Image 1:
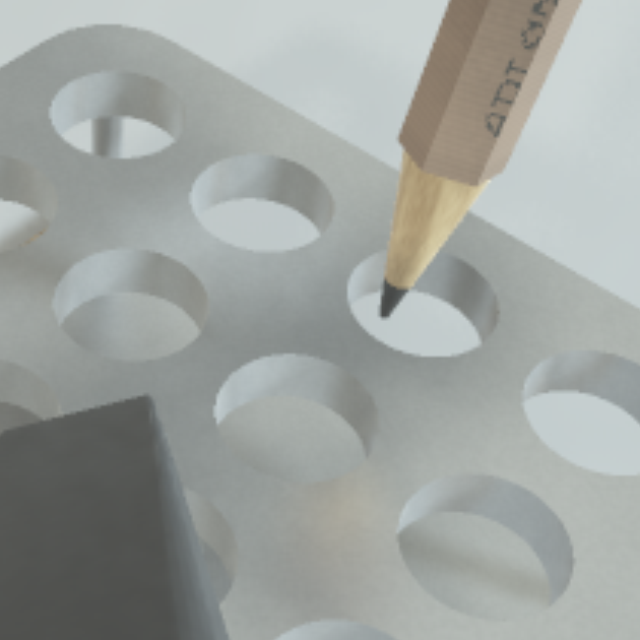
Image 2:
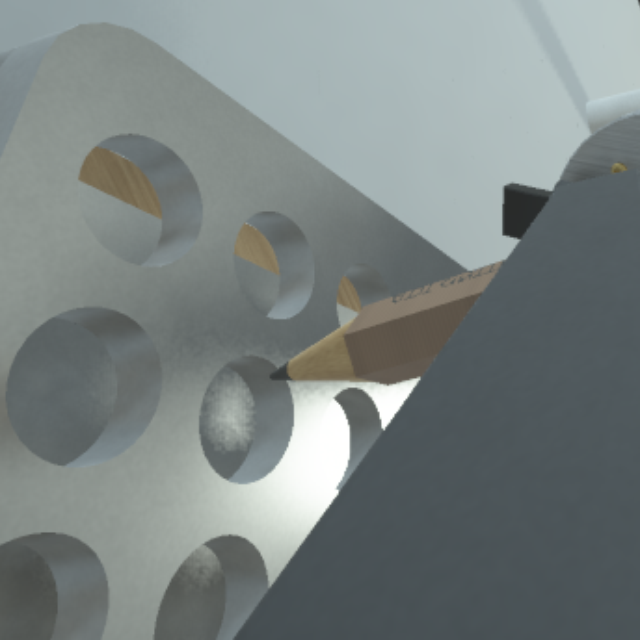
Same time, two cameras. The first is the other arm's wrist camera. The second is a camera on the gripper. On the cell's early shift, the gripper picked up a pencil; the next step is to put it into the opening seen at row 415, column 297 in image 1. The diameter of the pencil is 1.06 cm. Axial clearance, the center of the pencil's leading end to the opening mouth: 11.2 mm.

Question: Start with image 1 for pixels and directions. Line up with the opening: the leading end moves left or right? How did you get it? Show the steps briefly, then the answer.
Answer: Leading end at x=383, y=315, opening at x=297, y=415
Gap along the axis ≈ 11.2 mm
Pushed straight in, it lands at x=363, y=384
Its miss has a component of 55.9 px right
Scale that way ≈ 8.81 px/mm
Offset = 55.9 / 8.81 = 6.3 mm
=> left
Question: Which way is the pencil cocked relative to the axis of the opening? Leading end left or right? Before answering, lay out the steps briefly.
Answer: Leading end at x=383, y=315
30 mm back along its center line: x=495, y=47
If it were straight, that would be at x=455, y=69
The difference has a component of 34.7 px right
At about 11.55 px/mm, that's 34.7 / 11.55 = 3.0 mm
Its rear end leans asin(3.0 / 30) = 6° that way, so its leading end points left
=> left
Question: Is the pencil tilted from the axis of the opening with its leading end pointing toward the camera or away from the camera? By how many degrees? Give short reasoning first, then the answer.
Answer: Leading end at x=383, y=315
30 mm back along its center line: x=495, y=47
If it were straight, that would be at x=455, y=69
The difference has a component of 36.5 px away from the camera
At about 6.71 px/mm, that's 36.5 / 6.71 = 5.4 mm
Its rear end leans asin(5.4 / 30) = 10° that way, so its leading end points toward the camera
=> toward, 10°
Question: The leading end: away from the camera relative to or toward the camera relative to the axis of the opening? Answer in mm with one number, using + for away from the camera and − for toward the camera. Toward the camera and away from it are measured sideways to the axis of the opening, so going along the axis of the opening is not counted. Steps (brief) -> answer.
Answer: Image 1: leading end at x=383, y=315, opening at x=297, y=415
Image 2: leading end at x=273, y=376, opening at x=250, y=417
Let g be the gap along the axis, d the offset away from image 1's camera, and s the offset to the right in image 1
s ≈ 6.3 mm
In image 1 it looks 12.4 mm out along the axis: 0.65 g + 0.76 d - 0.03 s = 12.4
In image 2 it looks 2.9 mm out along the axis: 0.74 g - 0.66 d - 0.12 s = 2.9
Solving: g = 11.2 mm, d = 7.0 mm
=> 7.0
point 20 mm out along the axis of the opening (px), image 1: x=327, y=286
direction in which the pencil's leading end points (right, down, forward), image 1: [-0.19, 0.66, 0.73]
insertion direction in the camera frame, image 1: [-0.05, 0.55, 0.83]
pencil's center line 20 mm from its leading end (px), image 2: x=380, y=344
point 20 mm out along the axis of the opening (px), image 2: x=366, y=398
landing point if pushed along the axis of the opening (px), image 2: x=206, y=388
